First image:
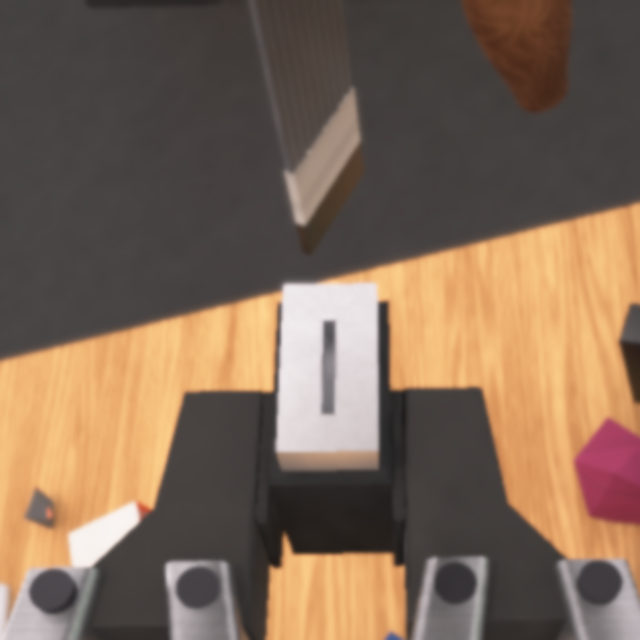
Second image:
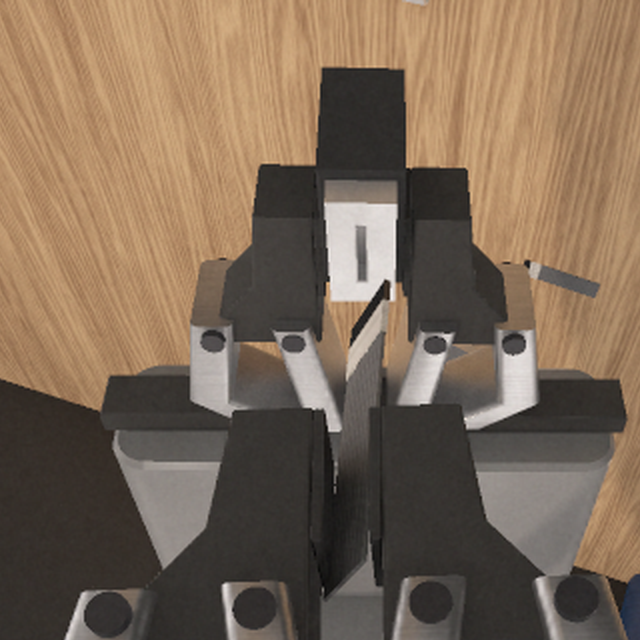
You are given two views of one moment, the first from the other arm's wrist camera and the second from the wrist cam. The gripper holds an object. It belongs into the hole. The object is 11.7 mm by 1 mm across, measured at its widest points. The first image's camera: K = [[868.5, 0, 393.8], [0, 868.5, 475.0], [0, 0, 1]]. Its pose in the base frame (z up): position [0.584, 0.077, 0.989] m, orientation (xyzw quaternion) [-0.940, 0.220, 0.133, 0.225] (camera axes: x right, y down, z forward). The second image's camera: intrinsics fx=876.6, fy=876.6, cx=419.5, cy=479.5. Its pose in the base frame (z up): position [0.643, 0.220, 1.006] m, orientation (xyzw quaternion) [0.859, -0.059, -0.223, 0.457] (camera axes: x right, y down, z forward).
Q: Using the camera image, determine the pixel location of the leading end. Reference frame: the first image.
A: (334, 211)
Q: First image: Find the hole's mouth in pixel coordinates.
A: (328, 364)
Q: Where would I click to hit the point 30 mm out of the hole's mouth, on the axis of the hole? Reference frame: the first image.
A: (302, 172)
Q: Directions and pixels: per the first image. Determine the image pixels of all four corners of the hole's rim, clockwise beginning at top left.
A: (322, 318), (335, 318), (334, 412), (321, 412)
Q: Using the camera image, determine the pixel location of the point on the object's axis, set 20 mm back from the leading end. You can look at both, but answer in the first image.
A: (302, 22)
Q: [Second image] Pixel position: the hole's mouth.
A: (361, 255)
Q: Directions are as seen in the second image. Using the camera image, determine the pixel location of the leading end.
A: (370, 306)
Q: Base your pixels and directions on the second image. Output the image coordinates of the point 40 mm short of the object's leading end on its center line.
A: (347, 543)
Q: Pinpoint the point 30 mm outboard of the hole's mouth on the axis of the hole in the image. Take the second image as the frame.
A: (358, 407)
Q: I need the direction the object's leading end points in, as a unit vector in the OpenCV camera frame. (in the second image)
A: [0.04, -0.82, 0.57]
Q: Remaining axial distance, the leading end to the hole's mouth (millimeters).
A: 17 mm
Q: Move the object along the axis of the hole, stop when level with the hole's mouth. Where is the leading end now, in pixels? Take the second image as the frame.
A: (371, 222)
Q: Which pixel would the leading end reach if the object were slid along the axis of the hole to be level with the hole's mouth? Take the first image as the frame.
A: (343, 311)
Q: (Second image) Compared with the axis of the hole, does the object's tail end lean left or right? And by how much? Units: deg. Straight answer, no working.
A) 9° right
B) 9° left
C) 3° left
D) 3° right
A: C
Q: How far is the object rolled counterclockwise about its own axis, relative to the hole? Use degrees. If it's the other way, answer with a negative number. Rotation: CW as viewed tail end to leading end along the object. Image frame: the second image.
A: -25
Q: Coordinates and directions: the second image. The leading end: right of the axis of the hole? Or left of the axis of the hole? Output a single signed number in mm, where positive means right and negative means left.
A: +1
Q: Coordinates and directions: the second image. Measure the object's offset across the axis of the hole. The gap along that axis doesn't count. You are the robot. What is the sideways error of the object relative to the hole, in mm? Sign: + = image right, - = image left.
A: +1 mm
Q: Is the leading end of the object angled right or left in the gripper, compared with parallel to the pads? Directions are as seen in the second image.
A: Right
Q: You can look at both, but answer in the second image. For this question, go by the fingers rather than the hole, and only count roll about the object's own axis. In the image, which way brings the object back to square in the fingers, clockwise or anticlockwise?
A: anticlockwise
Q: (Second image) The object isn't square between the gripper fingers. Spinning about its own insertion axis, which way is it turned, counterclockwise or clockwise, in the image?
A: clockwise
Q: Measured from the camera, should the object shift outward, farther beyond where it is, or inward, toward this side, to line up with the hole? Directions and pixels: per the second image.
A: Outward
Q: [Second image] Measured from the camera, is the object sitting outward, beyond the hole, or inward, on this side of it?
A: Inward
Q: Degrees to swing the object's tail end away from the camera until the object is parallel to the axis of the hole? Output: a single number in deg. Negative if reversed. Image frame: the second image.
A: +4
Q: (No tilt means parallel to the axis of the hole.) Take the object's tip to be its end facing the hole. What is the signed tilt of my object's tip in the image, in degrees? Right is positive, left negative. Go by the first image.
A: 3°
